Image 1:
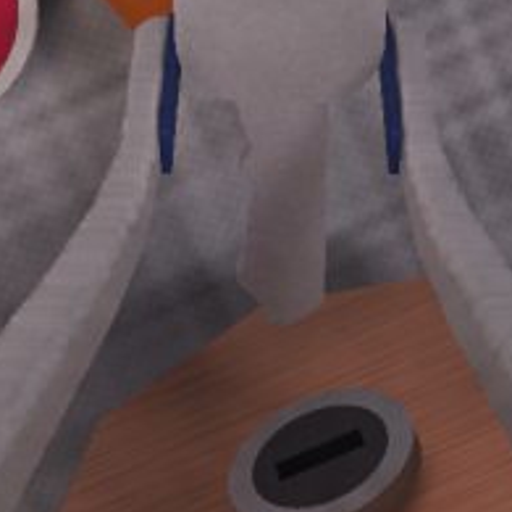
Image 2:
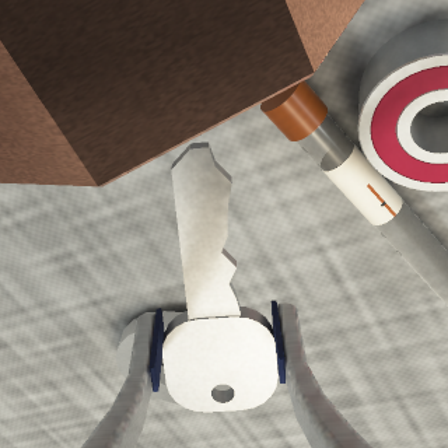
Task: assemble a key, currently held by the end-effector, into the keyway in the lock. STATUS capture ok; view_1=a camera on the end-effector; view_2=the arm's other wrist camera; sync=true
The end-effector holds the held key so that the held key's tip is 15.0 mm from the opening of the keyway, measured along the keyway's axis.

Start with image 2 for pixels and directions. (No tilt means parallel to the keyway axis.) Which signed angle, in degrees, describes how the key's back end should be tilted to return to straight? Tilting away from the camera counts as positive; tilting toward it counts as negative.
+8.6°

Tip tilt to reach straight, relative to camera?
8.6° toward the camera.

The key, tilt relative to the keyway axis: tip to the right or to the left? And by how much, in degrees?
21.9° right

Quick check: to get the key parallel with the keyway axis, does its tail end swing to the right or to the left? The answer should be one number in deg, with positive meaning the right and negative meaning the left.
21.9

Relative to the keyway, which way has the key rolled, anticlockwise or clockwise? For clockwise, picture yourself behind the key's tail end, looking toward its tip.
Clockwise

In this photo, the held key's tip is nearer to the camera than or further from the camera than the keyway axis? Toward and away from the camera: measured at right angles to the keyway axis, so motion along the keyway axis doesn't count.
Further

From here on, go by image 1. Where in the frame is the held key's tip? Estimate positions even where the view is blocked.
(280, 314)

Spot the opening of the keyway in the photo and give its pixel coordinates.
(319, 454)

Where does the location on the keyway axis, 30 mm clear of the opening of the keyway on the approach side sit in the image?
(218, 208)

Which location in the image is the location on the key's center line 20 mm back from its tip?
(279, 163)

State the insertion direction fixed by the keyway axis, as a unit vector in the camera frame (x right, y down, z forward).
[0.34, 0.90, 0.26]

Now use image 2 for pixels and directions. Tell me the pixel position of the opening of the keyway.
(158, 66)

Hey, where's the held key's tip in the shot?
(199, 145)

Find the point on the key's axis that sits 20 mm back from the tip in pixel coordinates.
(211, 265)

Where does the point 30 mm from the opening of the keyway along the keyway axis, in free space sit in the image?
(246, 228)

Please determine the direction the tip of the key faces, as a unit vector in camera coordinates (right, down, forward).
[-0.10, -0.88, -0.46]

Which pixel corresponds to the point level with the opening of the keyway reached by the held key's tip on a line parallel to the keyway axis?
(152, 59)

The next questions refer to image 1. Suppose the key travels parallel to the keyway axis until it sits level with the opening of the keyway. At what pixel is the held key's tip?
(328, 433)
